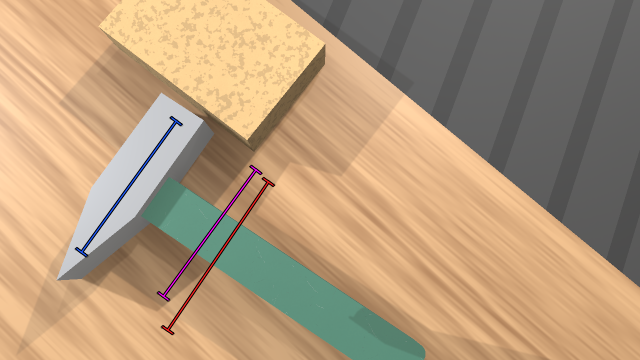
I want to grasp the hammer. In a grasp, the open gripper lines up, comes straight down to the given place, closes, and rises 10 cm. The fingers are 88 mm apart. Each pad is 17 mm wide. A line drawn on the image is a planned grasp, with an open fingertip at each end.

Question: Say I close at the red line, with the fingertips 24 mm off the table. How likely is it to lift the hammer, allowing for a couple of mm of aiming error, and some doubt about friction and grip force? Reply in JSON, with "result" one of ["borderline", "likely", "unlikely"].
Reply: {"result": "unlikely"}
